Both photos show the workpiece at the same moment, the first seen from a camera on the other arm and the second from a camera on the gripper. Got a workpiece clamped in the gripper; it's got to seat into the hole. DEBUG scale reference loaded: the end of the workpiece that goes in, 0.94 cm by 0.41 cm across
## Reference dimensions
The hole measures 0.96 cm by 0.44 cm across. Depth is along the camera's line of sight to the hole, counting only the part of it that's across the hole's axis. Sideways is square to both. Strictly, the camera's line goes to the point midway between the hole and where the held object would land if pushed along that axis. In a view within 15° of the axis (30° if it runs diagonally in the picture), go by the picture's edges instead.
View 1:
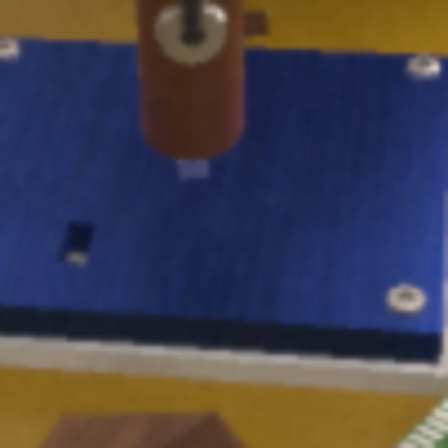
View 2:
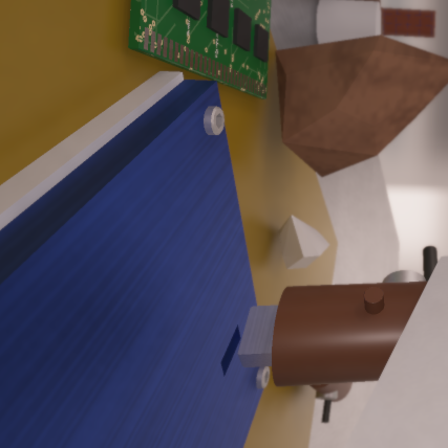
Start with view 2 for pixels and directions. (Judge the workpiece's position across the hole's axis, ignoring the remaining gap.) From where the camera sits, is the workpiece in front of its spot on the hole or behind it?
in front
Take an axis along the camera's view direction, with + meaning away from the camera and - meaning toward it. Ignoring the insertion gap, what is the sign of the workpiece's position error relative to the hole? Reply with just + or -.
-
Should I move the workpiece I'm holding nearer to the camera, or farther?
I should move it farther.
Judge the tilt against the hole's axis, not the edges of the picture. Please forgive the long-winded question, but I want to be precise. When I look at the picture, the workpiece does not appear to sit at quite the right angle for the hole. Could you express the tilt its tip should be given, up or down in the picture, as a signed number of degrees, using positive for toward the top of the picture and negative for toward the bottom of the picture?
+3°
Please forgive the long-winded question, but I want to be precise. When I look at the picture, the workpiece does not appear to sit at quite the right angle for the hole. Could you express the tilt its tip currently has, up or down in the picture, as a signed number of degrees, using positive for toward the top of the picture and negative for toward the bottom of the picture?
-3°
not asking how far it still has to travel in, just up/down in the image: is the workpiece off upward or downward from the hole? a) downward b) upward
b
